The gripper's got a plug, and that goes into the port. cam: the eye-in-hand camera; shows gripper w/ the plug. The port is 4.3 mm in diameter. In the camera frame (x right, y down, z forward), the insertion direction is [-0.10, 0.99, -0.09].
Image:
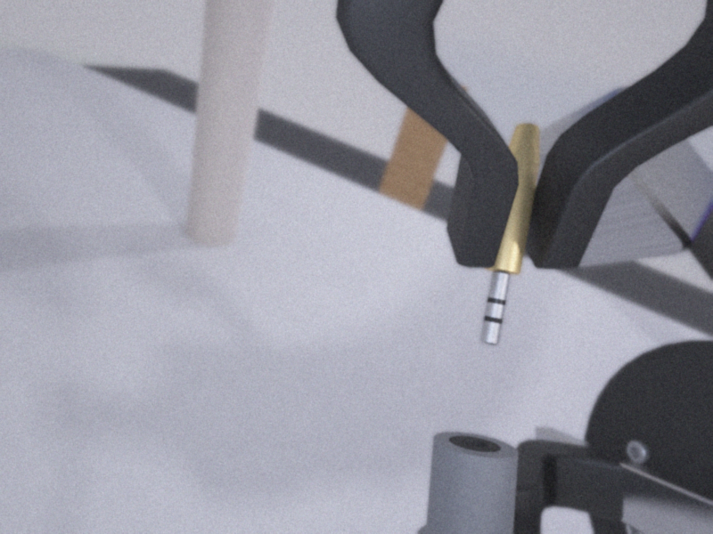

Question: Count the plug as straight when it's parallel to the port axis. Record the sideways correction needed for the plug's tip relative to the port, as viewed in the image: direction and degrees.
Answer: Right, 6°
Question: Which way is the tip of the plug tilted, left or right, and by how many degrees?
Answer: Left, 6 degrees
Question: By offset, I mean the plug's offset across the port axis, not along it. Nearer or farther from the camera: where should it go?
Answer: nearer
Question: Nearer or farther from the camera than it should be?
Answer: farther
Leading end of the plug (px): (488, 344)
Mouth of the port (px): (474, 443)
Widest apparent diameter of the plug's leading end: 14 px
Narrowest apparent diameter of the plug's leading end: 1 px
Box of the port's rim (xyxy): [461, 439, 487, 447]
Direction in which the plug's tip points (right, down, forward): [-0.20, 0.98, -0.07]
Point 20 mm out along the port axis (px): (483, 325)
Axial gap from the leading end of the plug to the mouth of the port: 1.7 cm
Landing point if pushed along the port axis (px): (482, 435)
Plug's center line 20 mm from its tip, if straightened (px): (496, 239)
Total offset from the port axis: 0.7 cm
